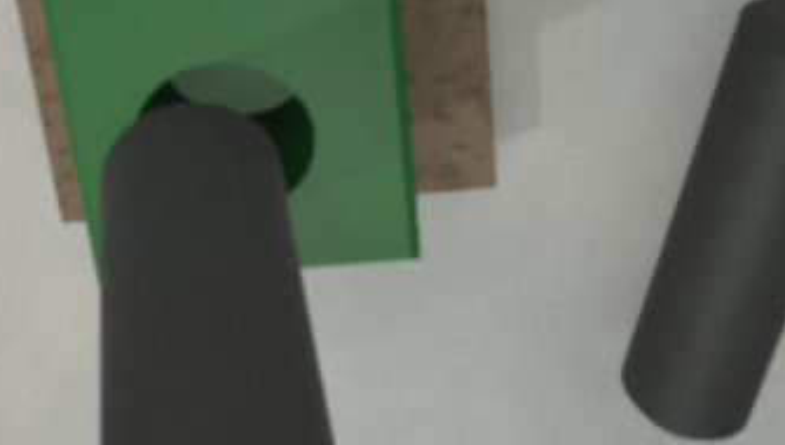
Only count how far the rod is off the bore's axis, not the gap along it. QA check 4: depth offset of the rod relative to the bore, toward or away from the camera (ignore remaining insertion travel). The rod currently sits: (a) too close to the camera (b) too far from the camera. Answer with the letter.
b

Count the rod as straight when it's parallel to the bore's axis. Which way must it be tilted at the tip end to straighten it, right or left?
right

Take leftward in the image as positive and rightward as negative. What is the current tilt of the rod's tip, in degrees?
9°

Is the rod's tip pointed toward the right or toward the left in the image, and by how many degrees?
Toward the left, 9°

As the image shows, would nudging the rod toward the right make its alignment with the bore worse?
No

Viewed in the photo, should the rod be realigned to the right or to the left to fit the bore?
Right

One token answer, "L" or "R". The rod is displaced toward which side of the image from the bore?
L

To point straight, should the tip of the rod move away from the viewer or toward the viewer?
toward

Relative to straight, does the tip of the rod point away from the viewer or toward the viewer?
away

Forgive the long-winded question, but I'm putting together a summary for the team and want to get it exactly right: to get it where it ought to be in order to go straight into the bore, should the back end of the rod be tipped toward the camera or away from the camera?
Away
